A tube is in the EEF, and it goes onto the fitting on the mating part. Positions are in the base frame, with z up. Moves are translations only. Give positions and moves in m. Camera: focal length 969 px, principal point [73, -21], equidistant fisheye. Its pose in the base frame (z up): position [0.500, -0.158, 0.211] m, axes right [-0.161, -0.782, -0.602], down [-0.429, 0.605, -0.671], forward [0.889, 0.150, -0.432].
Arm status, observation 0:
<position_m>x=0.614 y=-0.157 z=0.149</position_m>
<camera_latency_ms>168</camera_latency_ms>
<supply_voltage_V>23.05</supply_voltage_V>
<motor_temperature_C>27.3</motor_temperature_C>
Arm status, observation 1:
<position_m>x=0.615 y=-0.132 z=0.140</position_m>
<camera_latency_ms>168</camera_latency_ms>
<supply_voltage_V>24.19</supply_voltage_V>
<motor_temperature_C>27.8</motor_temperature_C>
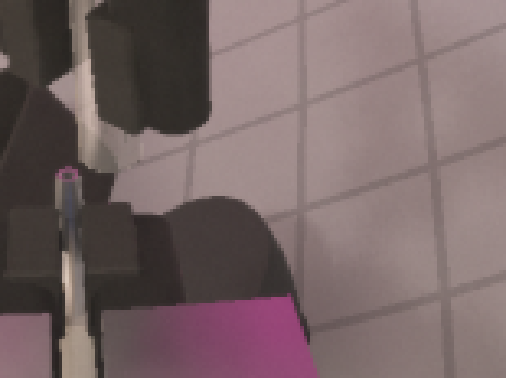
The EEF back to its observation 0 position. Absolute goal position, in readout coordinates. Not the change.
x=0.614 y=-0.157 z=0.149

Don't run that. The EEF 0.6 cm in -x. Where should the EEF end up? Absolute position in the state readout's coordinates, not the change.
x=0.609 y=-0.132 z=0.140
